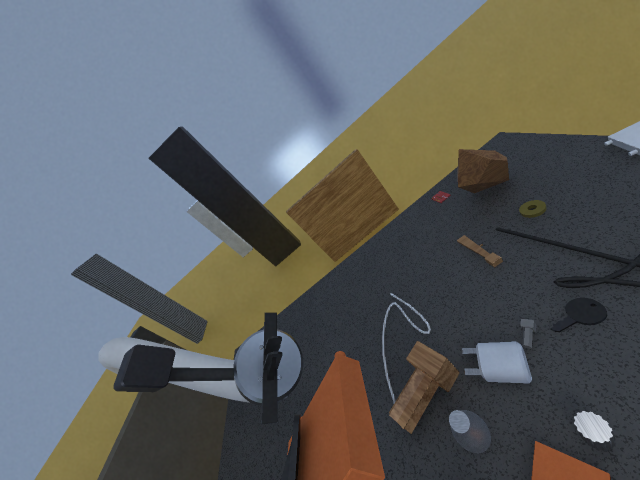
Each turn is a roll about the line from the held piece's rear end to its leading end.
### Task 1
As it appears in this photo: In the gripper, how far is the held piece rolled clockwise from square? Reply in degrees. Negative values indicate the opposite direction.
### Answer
24
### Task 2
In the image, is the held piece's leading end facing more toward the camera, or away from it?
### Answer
away
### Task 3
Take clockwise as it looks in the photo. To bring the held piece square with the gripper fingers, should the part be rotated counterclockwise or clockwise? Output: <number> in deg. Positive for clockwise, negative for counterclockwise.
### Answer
-24
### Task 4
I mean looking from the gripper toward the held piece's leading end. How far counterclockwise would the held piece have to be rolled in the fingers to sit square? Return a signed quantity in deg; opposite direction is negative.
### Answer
24
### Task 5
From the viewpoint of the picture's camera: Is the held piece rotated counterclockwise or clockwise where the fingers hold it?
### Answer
clockwise
